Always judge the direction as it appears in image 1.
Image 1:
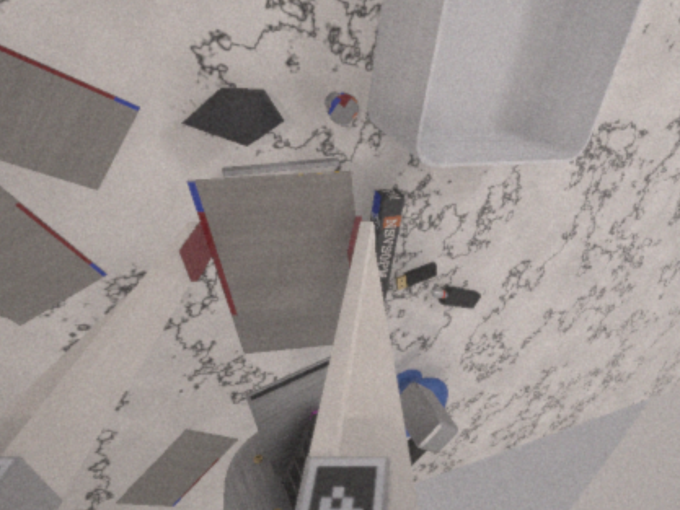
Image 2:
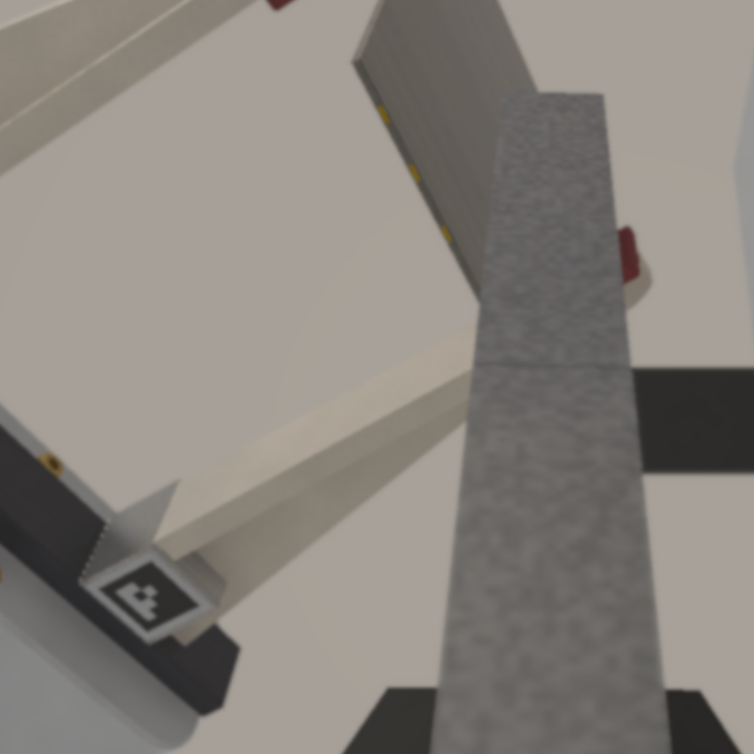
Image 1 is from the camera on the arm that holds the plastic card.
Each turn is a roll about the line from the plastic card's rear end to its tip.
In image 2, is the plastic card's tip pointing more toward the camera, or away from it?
Toward

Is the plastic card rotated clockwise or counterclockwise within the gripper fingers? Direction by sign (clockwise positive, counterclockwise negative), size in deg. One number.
-8.2

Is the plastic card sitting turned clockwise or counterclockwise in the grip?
Counterclockwise
